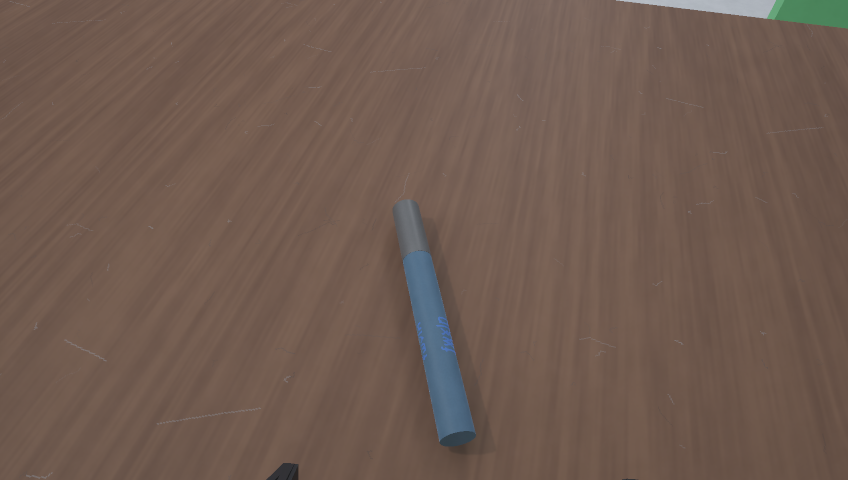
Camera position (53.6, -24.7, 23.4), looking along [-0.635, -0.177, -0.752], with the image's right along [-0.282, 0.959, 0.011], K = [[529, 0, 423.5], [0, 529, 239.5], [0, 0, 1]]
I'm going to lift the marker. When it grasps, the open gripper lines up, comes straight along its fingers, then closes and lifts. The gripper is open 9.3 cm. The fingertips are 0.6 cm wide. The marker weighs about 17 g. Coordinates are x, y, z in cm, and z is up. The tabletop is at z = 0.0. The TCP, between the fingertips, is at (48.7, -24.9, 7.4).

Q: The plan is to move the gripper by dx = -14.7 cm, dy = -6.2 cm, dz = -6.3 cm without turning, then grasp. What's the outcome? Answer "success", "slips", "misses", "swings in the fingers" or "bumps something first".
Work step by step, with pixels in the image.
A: Open fingertips: (328, 223) and (490, 229)
Their height above the table: 1.1 cm
Way in: clear.
The fingers overlap it by 1.2 cm from their tips.
Width at the pads: 1.5 cm
Once gripped, the pads press on it about 20° from head-on.
Weight: about 17 g
Center of mass: (427, 304)
The pads can hold that.
Answer: success
